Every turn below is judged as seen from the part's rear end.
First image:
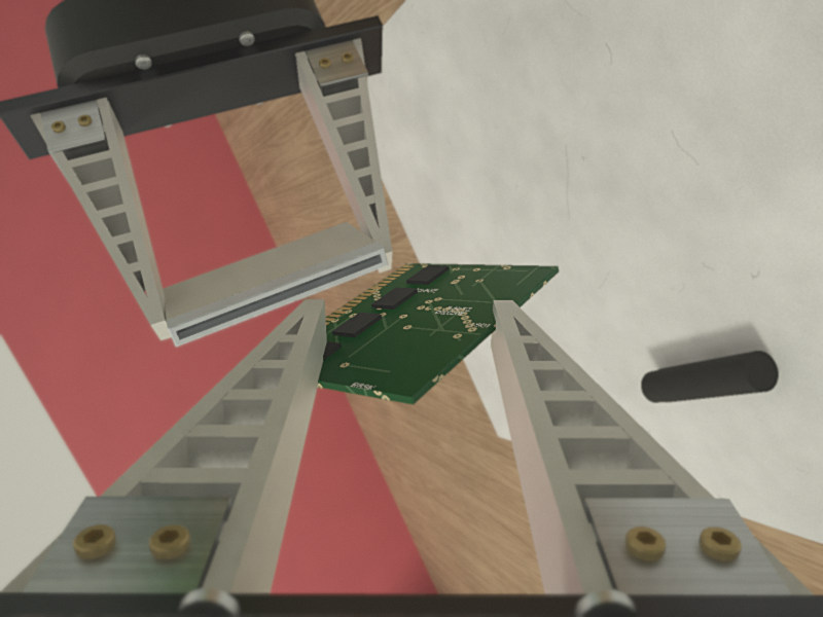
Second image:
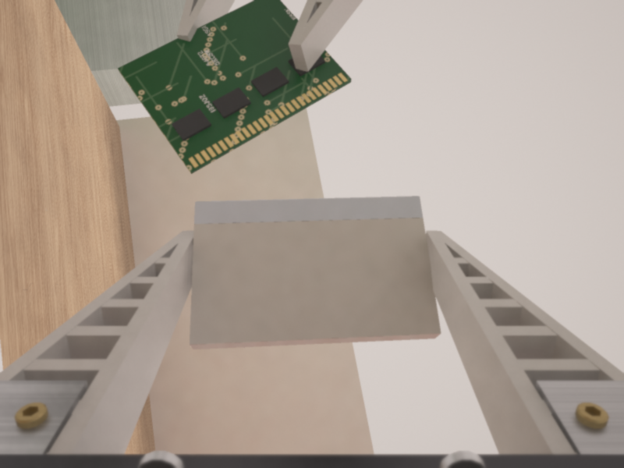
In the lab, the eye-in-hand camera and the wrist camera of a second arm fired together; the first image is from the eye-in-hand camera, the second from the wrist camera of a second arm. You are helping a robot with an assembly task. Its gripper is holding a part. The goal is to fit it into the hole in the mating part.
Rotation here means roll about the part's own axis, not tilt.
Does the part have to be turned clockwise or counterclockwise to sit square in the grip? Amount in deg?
22° clockwise
